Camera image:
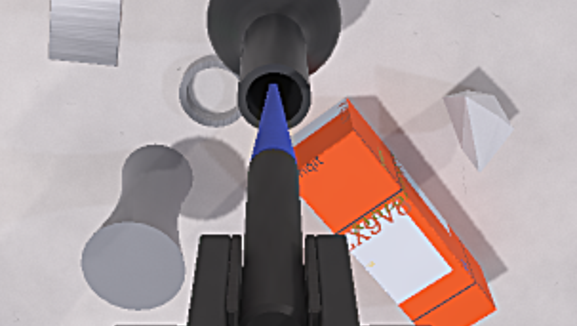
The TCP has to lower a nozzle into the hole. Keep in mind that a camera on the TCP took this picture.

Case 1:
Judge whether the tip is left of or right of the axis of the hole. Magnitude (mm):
0 mm
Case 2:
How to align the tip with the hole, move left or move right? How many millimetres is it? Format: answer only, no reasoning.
0 mm
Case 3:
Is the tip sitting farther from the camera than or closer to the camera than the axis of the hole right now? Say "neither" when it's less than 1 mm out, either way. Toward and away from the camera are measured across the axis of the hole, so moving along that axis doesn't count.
Closer
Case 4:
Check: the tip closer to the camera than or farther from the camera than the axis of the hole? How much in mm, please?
Closer, 4 mm
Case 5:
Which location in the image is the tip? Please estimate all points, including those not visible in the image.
(273, 87)
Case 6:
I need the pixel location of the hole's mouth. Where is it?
(274, 98)
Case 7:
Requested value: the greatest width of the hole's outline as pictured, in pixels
57 px
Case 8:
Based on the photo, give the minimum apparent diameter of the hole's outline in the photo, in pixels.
52 px
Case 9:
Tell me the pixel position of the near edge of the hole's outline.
(274, 72)
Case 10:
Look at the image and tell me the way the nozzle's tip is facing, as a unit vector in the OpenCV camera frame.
[0.00, -0.55, 0.84]
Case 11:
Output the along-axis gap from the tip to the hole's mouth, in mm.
2 mm
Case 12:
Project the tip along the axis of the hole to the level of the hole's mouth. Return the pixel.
(273, 85)
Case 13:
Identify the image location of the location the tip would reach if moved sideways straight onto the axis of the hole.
(274, 100)
